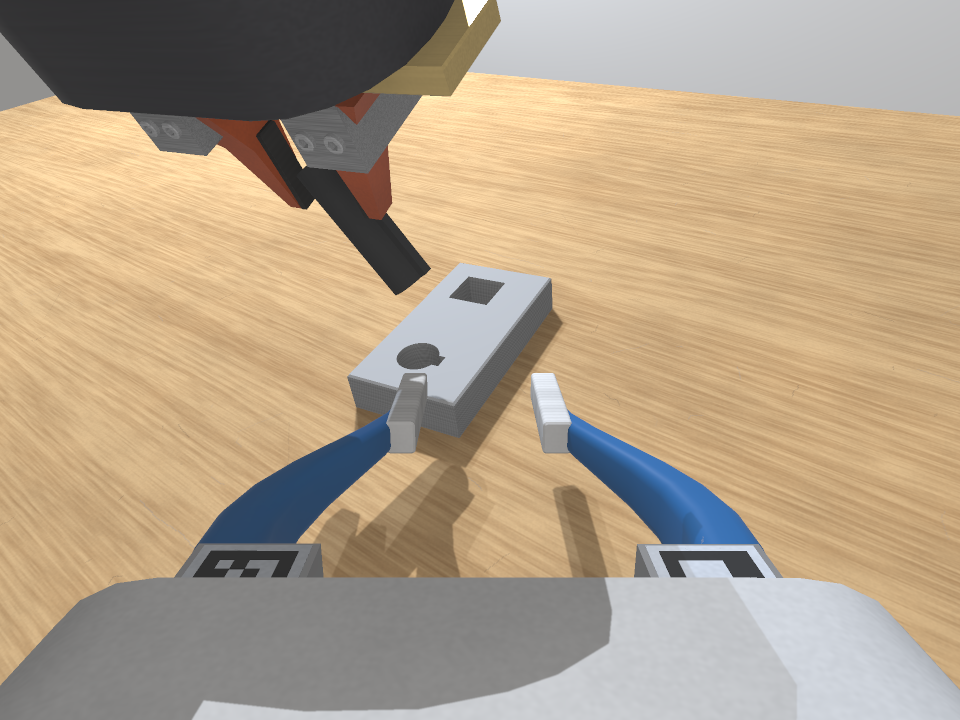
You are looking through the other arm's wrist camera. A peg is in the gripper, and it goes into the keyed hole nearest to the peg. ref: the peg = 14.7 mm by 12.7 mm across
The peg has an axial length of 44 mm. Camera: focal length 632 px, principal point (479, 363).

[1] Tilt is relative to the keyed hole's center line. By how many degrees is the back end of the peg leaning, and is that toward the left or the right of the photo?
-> 28°, toward the left.
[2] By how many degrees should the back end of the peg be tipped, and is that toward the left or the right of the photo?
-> 28°, toward the right.
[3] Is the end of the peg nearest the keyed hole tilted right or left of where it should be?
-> right
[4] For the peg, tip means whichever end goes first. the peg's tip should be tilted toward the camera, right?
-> no
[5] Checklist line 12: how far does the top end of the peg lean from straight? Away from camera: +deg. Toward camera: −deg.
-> 22°
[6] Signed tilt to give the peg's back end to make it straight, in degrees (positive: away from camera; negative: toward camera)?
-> -22°
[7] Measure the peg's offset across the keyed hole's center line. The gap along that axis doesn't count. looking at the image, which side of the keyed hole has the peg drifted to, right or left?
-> right
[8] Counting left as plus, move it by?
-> 2.5 mm
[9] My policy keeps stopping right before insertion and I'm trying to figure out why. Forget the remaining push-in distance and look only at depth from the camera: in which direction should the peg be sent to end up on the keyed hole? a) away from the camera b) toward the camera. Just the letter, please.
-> a
